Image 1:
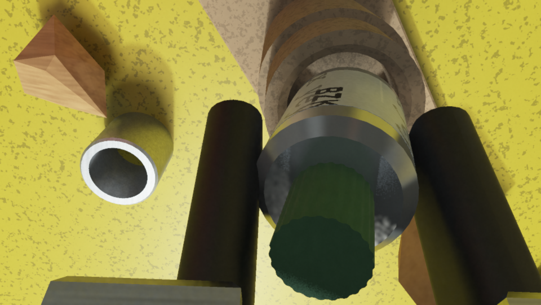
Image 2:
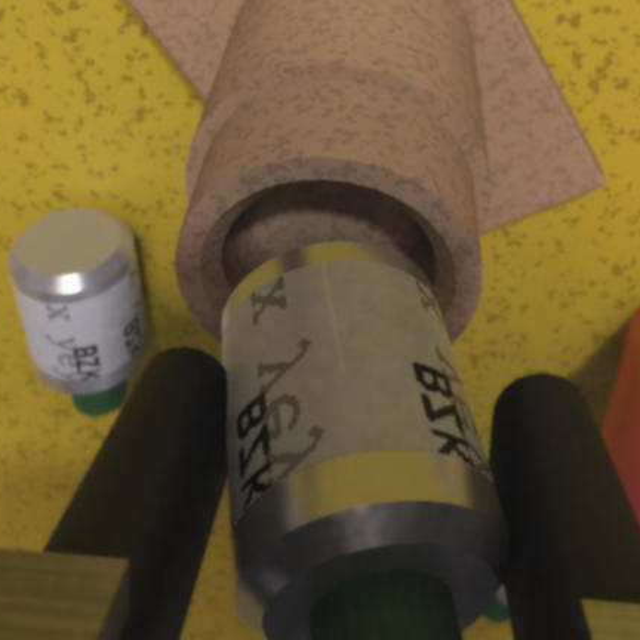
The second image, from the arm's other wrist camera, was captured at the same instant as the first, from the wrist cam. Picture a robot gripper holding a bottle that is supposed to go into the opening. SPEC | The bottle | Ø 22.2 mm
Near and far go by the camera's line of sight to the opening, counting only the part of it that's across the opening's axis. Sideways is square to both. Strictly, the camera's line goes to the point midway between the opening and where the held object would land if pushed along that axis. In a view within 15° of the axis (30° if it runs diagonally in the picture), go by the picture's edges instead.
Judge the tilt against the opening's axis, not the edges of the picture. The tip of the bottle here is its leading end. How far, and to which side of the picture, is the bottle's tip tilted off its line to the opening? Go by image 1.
10° to the right

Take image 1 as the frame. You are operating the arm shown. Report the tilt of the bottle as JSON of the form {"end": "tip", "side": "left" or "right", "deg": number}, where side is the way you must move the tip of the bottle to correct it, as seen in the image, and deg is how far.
{"end": "tip", "side": "left", "deg": 10}

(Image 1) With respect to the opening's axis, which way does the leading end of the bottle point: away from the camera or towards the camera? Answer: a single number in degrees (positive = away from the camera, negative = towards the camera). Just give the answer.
7

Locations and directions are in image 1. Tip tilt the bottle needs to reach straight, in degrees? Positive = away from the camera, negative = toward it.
-7°

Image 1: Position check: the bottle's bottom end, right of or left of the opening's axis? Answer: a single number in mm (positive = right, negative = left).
0
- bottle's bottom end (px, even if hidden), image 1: (345, 119)
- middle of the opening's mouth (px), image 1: (343, 111)
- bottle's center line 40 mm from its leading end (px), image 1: (322, 245)
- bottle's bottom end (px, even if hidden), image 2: (326, 305)
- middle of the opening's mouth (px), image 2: (326, 280)
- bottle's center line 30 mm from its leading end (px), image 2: (379, 601)
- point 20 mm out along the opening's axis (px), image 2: (309, 440)
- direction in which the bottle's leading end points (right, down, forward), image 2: [-0.13, -0.57, 0.81]
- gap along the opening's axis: 4 mm
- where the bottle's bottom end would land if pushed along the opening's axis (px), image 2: (329, 279)
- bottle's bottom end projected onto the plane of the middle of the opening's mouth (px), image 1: (342, 112)

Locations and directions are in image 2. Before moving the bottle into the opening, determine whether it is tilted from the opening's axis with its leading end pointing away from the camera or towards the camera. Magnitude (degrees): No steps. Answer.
towards, 1°
